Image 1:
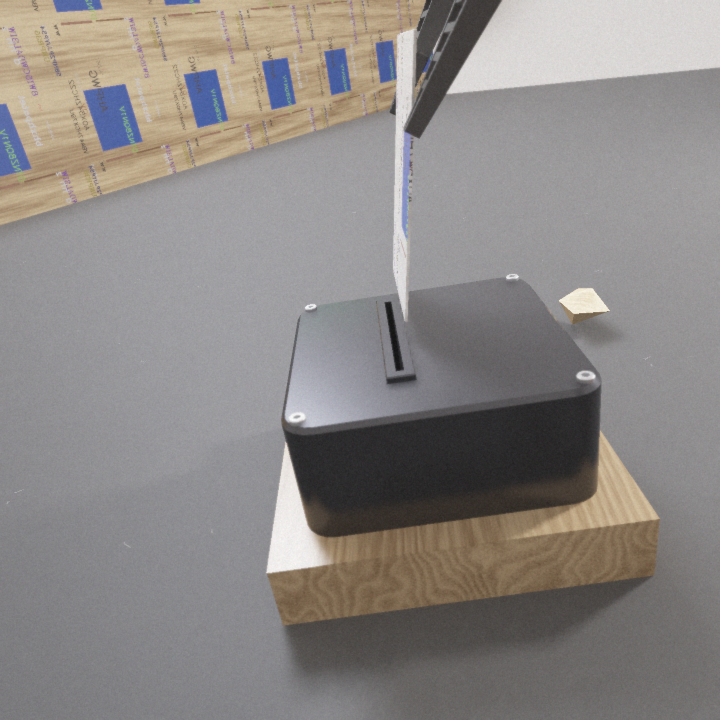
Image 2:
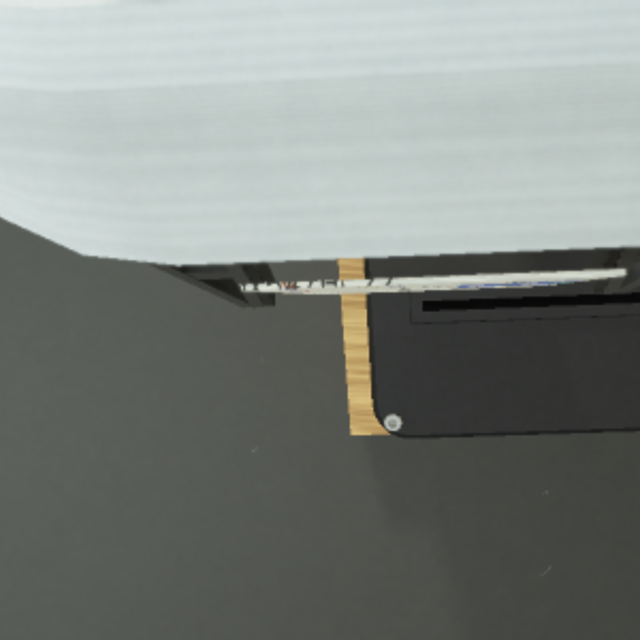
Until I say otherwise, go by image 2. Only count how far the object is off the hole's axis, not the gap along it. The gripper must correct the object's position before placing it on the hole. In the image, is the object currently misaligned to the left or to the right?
To the left

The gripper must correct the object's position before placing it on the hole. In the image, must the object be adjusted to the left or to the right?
To the right

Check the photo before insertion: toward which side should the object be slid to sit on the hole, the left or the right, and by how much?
The right, 25 mm

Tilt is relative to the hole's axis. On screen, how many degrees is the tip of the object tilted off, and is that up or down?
8°, down

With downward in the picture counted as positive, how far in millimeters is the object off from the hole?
-4 mm

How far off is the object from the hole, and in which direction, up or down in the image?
4 mm up
